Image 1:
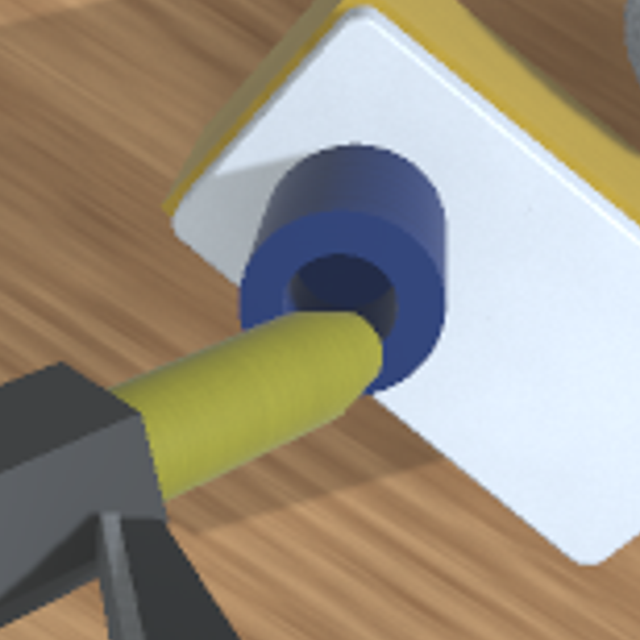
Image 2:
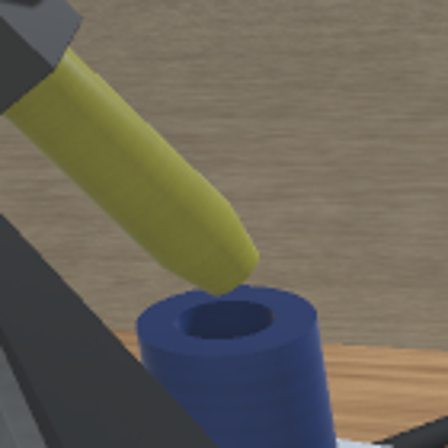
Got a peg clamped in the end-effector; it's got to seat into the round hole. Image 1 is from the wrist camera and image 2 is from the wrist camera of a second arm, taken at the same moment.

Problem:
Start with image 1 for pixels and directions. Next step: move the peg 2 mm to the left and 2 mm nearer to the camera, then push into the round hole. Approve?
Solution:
No. Swing the peg's rear end 34° to the right and 3° nearer to the camera, pivoting on its leading end. Then make that move, and slide it straight in.
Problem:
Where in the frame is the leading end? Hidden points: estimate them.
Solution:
[350, 348]
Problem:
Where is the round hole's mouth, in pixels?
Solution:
[339, 306]
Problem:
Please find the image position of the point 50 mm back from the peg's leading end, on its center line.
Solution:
[85, 467]
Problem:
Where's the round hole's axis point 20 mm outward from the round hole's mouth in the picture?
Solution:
[330, 362]
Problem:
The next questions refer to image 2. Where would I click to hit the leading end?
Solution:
[233, 272]
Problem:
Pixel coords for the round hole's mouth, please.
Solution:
[224, 319]
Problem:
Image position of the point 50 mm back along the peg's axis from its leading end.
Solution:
[19, 65]
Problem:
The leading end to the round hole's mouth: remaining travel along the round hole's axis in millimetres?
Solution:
9 mm
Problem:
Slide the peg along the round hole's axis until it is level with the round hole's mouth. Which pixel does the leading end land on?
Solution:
[241, 323]
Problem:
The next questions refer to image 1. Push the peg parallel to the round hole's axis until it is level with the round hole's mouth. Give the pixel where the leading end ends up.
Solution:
[354, 323]
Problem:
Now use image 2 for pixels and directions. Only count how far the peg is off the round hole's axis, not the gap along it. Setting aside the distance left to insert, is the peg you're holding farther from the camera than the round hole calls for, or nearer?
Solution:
Nearer
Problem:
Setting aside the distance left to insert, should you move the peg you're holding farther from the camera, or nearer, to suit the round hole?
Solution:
Farther
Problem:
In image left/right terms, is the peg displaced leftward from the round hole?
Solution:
No
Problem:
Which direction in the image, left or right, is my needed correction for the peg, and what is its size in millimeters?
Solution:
Left, 3 mm
